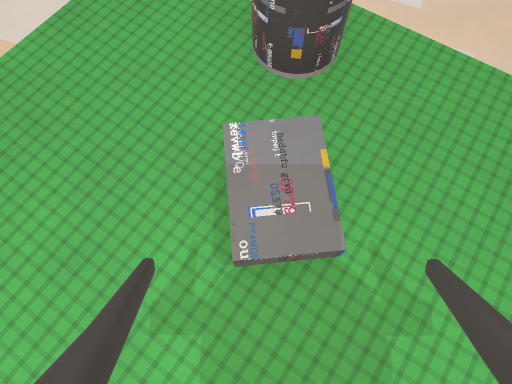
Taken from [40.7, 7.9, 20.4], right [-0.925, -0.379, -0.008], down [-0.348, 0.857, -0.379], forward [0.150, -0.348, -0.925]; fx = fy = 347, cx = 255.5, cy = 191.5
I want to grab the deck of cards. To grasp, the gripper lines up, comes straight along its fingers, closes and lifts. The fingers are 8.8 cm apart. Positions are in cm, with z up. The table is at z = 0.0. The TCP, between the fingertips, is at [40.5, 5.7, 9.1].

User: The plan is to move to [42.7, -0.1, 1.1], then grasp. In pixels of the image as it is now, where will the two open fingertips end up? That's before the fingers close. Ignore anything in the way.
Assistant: [205, 187] and [350, 188]

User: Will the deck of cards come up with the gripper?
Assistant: Yes.

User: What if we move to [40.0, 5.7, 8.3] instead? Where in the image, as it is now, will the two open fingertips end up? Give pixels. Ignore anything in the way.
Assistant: [173, 274] and [430, 275]

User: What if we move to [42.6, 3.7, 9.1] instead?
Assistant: [128, 190] and [377, 190]

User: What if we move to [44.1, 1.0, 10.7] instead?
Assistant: [113, 91] and [370, 91]

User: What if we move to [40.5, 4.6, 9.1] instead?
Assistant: [170, 234] and [432, 234]

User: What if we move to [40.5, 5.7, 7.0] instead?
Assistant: [169, 275] and [401, 276]
